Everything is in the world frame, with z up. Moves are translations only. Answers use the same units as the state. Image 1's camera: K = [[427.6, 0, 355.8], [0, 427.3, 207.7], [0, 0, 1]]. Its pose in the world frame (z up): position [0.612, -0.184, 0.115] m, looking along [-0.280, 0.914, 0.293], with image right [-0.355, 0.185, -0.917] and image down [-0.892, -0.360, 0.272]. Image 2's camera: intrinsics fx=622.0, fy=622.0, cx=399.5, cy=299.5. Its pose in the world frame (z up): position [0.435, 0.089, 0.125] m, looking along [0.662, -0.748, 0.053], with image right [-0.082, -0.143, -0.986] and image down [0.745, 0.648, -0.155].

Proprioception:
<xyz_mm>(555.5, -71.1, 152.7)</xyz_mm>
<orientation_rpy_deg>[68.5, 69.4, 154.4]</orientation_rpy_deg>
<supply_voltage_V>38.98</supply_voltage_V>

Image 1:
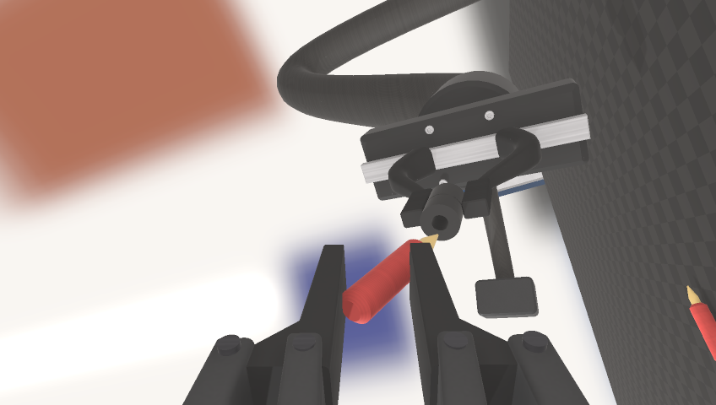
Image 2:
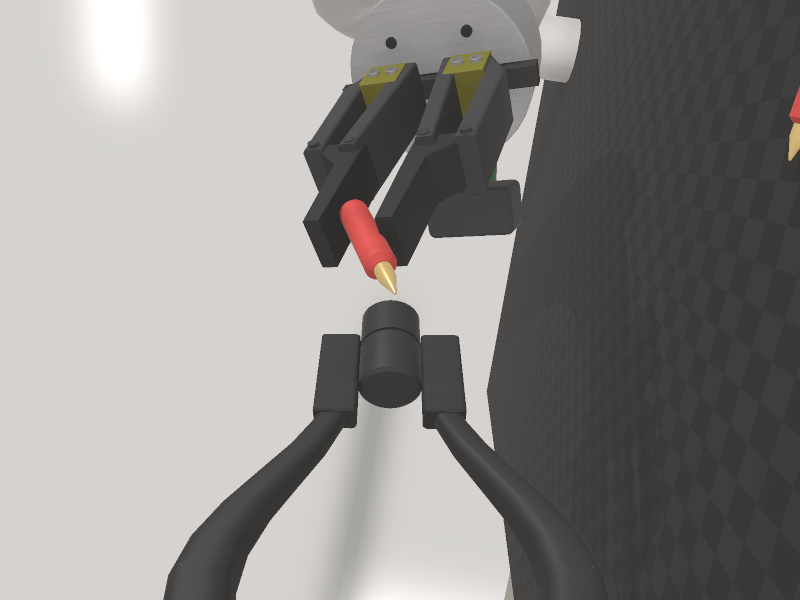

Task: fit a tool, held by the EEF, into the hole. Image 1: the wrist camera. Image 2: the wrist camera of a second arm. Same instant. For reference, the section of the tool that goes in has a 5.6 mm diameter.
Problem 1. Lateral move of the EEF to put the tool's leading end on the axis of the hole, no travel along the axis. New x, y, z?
(554.7, -70.9, 154.0)

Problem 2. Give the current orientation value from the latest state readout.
[68.5, 69.4, 154.4]

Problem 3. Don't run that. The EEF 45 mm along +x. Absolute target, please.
(600.5, -71.1, 152.7)
